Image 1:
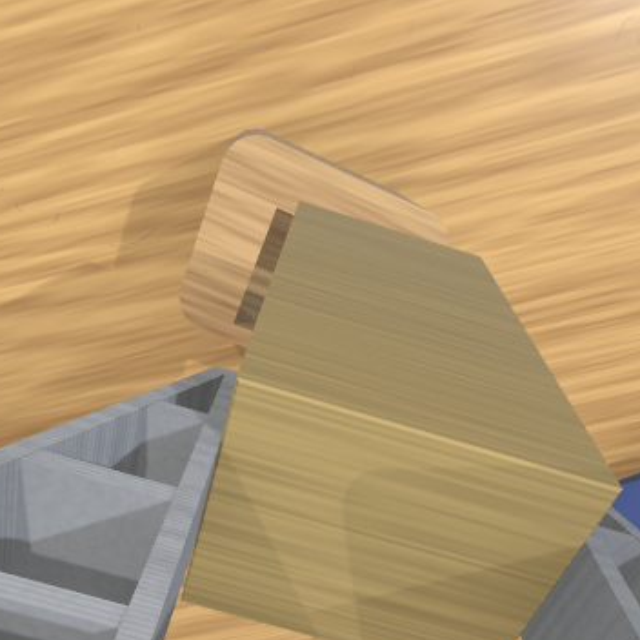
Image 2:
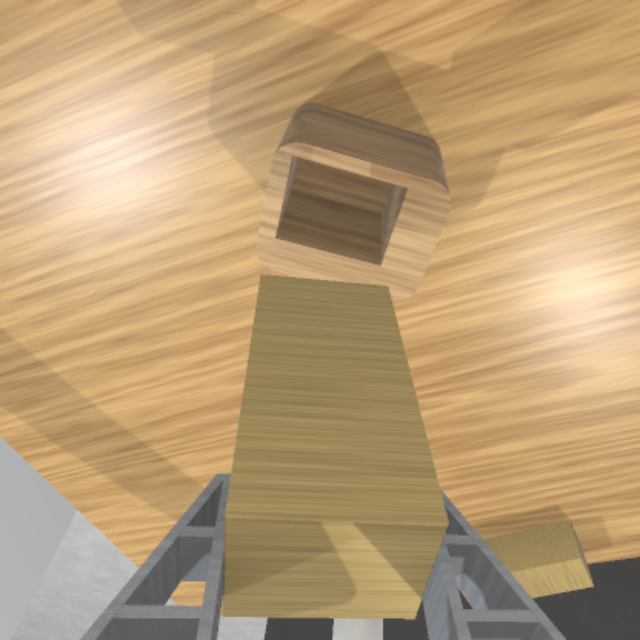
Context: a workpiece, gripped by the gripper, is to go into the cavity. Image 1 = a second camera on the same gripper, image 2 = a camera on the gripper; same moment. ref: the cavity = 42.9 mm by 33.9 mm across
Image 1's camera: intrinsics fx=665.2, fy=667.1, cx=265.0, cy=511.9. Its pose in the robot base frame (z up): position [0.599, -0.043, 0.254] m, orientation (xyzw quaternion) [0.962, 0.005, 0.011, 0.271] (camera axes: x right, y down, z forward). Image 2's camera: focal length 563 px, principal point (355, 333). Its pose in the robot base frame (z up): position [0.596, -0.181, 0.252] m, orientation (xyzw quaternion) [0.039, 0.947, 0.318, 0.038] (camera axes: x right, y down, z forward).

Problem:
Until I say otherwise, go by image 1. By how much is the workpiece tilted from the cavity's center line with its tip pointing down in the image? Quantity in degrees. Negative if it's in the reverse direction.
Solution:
-3
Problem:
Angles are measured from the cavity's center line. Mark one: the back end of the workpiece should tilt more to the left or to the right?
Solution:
right
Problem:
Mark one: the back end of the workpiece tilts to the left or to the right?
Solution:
left
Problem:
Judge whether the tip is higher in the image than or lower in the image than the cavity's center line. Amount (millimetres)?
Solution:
higher, 11.9 mm
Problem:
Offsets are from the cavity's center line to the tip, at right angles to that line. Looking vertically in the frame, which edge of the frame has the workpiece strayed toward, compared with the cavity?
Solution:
The top edge
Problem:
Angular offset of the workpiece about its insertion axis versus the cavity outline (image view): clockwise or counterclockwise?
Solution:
counterclockwise
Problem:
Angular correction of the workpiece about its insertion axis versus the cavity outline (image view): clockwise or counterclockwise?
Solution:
clockwise
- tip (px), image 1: (365, 298)
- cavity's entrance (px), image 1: (322, 296)
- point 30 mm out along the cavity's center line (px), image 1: (333, 325)
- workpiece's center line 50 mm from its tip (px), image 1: (370, 398)
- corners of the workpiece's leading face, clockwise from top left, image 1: (299, 200), (480, 256), (424, 385), (262, 337)
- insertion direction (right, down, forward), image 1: [-0.02, -0.52, 0.85]
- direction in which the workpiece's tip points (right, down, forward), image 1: [0.11, -0.57, 0.82]
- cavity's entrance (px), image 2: (339, 214)
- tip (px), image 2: (320, 321)
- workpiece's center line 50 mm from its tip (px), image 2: (324, 429)
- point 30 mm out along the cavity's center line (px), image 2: (332, 253)
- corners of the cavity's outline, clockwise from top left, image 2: (292, 155), (407, 188), (380, 265), (275, 238)
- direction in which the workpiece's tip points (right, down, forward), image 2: [-0.07, -0.55, 0.84]
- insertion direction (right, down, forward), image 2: [0.05, -0.60, 0.80]
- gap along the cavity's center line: 51.7 mm
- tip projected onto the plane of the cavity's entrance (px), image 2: (332, 243)
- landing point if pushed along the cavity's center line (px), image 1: (338, 253)
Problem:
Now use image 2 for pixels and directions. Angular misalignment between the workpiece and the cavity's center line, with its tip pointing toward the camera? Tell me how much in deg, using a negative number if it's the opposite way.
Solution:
-5
